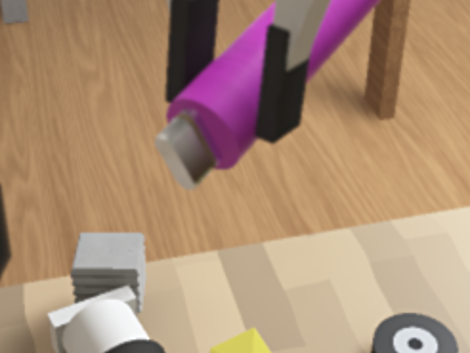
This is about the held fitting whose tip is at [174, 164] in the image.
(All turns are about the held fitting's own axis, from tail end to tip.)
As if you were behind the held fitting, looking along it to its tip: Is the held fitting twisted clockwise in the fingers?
Yes

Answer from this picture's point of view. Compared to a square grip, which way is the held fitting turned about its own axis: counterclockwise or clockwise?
Counterclockwise

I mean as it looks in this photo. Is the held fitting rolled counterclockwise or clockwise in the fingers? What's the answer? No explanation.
Counterclockwise
